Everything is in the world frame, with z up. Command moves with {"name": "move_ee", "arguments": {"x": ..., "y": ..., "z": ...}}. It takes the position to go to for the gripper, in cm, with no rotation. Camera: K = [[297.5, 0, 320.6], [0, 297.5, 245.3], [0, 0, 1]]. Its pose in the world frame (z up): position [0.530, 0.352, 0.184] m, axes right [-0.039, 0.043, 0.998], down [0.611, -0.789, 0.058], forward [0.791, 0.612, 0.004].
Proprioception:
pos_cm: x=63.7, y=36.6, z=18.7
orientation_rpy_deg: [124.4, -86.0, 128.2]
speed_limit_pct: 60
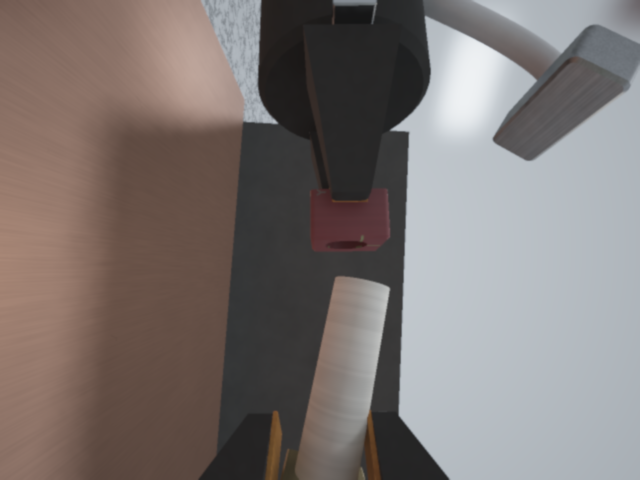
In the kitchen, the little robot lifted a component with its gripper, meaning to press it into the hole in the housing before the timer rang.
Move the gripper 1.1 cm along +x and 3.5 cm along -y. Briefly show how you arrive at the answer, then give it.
Now at x=63.7, y=36.6, z=18.7
Move by x=1.1, y=-3.5, z=0.0
x: 63.7 + 1.1 = 64.8
y: 36.6 - 3.5 = 33.1
z: 18.7 + 0.0 = 18.7
=> {"name": "move_ee", "arguments": {"x": 64.8, "y": 33.1, "z": 18.7}}
